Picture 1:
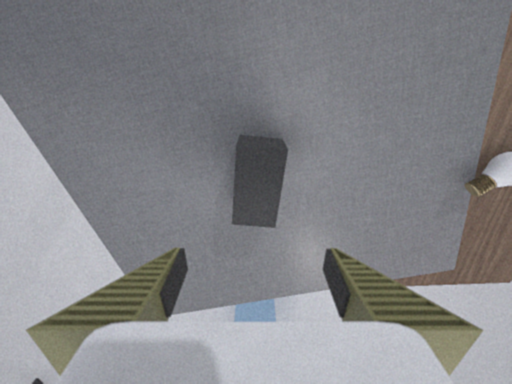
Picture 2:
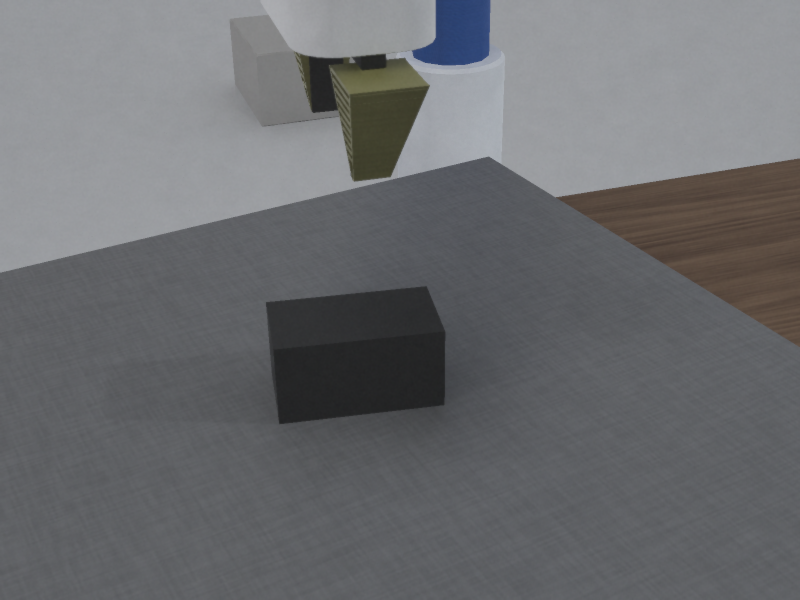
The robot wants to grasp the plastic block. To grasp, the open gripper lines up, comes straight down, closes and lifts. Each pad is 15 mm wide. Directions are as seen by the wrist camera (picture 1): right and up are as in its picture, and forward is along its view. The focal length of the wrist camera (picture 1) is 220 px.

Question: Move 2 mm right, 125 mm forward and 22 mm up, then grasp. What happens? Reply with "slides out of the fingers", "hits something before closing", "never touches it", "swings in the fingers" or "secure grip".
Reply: secure grip
